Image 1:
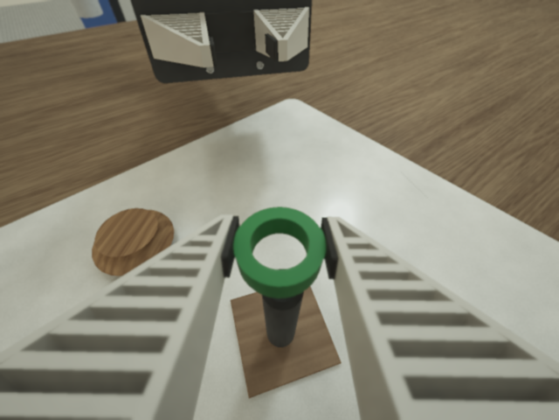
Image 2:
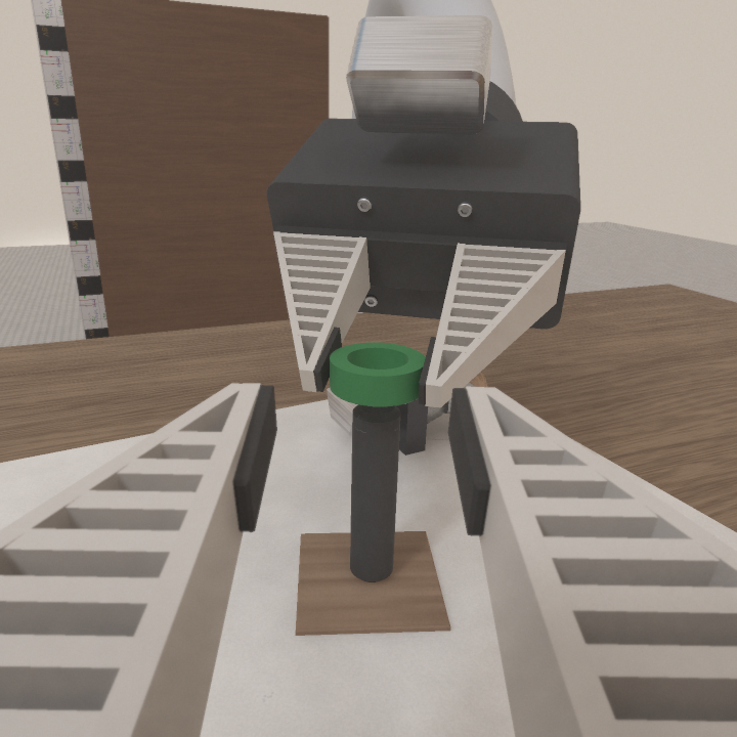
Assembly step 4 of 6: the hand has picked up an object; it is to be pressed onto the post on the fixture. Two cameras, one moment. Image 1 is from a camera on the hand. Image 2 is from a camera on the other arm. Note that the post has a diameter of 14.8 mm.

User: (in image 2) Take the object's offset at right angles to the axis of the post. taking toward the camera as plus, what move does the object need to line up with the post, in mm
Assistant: -6 mm
